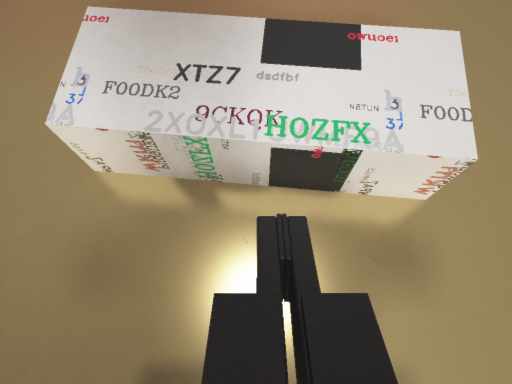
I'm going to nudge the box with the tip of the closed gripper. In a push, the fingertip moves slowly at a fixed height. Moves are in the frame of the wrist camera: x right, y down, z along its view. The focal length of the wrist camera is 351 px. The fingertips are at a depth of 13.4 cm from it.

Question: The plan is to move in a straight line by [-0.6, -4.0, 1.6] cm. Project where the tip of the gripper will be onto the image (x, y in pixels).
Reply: [264, 135]

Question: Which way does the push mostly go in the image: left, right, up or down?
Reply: up

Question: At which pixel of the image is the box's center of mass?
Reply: [262, 106]

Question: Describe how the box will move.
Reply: It slides along with almost no turn.

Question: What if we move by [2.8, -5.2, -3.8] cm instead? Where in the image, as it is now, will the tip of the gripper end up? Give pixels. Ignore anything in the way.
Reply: [392, 60]

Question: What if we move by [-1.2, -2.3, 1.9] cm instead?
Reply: [251, 176]
